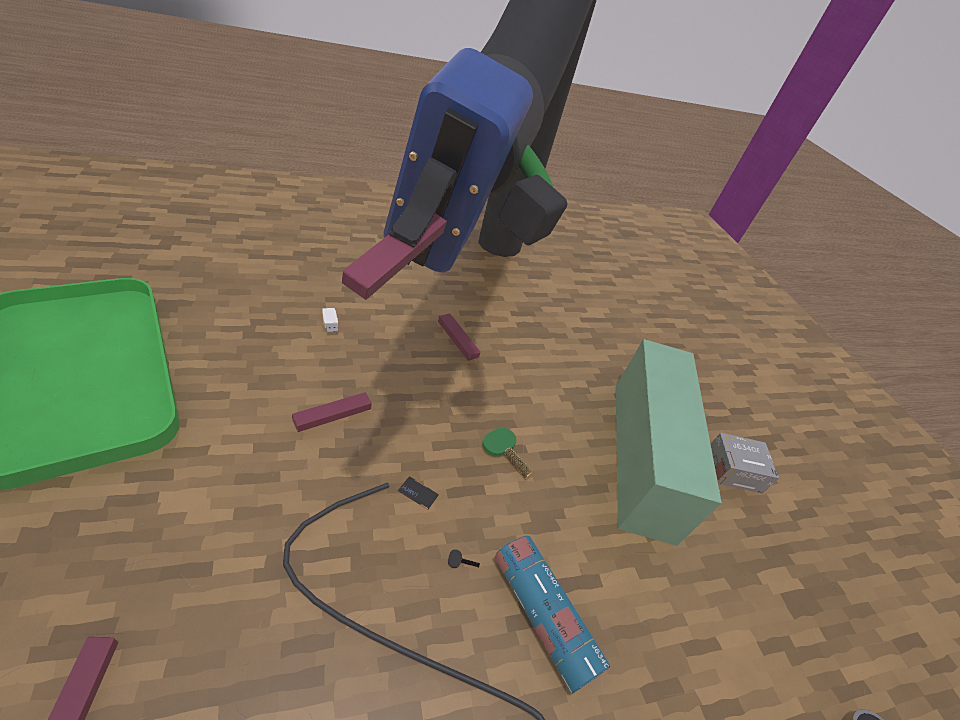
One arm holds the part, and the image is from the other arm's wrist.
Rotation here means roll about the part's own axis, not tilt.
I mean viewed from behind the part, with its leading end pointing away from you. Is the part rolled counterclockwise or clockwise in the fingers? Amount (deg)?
Clockwise, 2.3 degrees
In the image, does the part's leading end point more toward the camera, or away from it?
Toward
